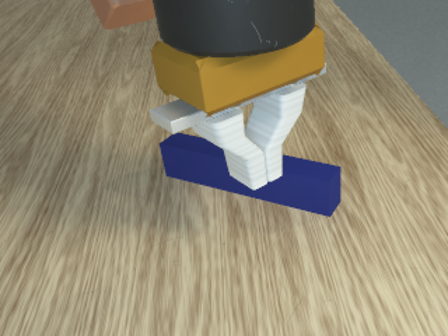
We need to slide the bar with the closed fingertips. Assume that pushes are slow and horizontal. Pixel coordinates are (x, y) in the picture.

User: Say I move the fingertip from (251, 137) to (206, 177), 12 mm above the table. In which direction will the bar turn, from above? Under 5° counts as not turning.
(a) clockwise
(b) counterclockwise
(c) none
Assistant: b
